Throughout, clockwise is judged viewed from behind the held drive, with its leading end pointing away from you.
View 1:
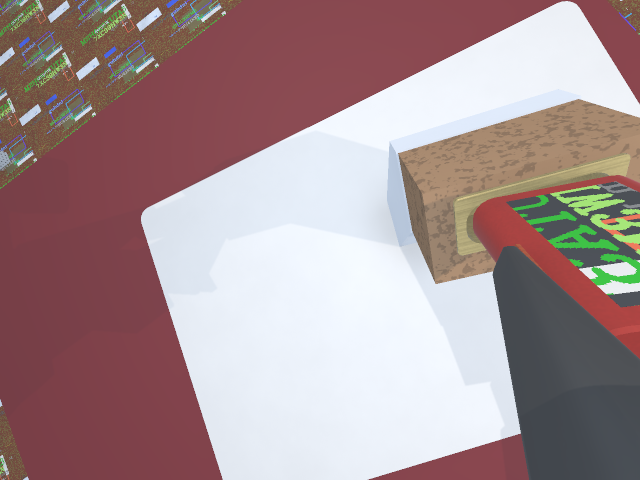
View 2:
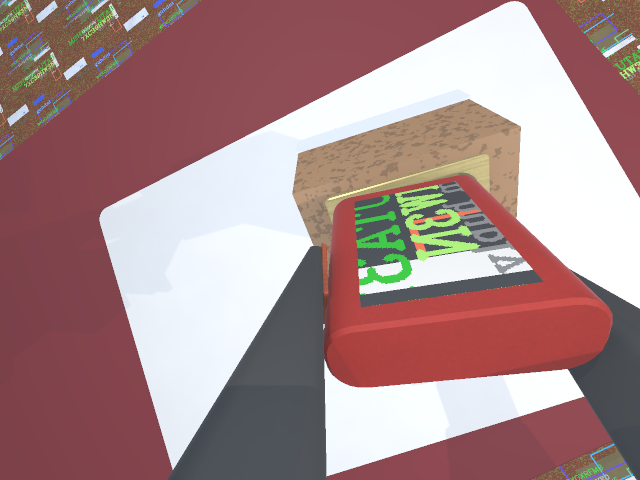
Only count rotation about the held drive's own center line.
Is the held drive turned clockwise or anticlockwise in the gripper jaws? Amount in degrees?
anticlockwise, 15°

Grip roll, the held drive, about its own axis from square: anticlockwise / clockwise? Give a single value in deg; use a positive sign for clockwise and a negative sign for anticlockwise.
-15
